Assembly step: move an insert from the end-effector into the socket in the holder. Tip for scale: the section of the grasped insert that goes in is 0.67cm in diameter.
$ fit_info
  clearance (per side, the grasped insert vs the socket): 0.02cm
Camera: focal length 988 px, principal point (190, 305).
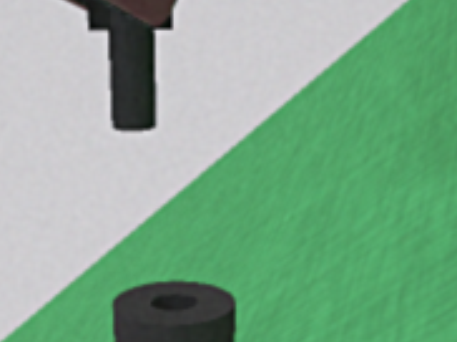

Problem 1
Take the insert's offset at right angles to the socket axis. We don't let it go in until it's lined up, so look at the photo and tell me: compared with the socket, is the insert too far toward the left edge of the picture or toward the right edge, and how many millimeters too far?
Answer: Toward the left edge, 5.1 mm
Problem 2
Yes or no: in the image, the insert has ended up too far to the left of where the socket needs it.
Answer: Yes
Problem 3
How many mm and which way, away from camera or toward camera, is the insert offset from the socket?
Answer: 4.2 mm away from the camera.
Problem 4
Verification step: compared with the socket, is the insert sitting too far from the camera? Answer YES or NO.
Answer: YES
